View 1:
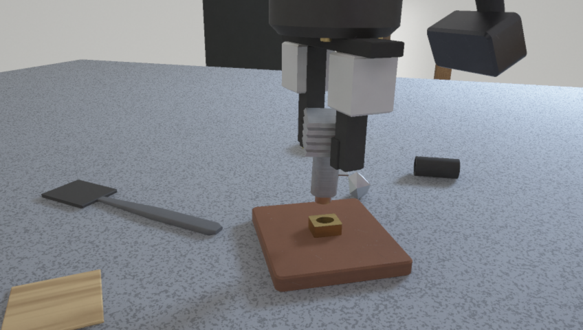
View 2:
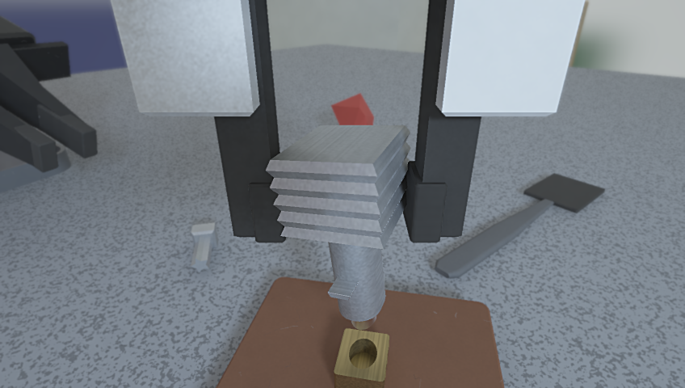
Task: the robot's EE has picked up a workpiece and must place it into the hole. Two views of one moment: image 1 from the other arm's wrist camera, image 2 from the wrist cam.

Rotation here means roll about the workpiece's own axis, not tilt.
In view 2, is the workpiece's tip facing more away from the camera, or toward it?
away

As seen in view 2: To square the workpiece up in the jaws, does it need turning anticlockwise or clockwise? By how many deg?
anticlockwise, 22°

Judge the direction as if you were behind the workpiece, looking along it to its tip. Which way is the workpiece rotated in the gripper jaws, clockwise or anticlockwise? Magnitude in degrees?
clockwise, 22°

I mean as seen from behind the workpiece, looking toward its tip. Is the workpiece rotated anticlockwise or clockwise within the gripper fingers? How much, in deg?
clockwise, 22°
